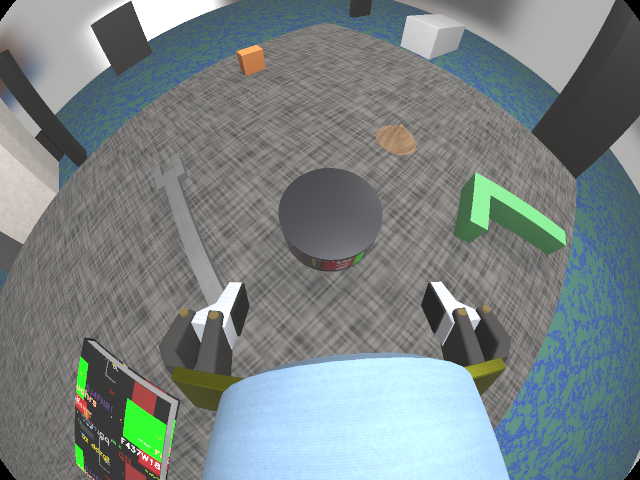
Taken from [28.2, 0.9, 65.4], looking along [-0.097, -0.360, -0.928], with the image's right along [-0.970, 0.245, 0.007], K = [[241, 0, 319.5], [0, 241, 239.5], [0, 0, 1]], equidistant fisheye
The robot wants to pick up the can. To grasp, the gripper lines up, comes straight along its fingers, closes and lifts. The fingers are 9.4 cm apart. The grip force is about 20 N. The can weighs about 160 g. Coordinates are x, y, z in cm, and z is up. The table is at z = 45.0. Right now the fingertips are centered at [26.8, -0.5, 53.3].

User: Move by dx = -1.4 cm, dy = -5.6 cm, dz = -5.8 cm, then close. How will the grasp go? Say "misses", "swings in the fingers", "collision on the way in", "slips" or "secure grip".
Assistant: secure grip

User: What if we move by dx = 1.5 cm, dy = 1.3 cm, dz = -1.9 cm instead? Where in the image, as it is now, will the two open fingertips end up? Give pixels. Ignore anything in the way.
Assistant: [237, 325] and [396, 326]

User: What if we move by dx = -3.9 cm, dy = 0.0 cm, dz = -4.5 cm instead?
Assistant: [319, 292] and [442, 289]

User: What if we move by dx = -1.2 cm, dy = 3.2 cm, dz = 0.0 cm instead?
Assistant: [282, 351] and [457, 340]

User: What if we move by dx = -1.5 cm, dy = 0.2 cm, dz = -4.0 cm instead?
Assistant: [285, 302] and [419, 299]

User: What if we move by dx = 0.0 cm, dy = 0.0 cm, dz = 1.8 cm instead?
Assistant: [235, 288] and [439, 287]

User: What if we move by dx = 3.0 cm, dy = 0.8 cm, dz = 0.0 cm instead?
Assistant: [199, 318] and [378, 325]

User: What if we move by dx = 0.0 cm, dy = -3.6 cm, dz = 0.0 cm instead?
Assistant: [238, 233] and [402, 234]

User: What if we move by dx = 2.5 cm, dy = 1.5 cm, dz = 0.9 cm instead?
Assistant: [201, 329] and [396, 335]
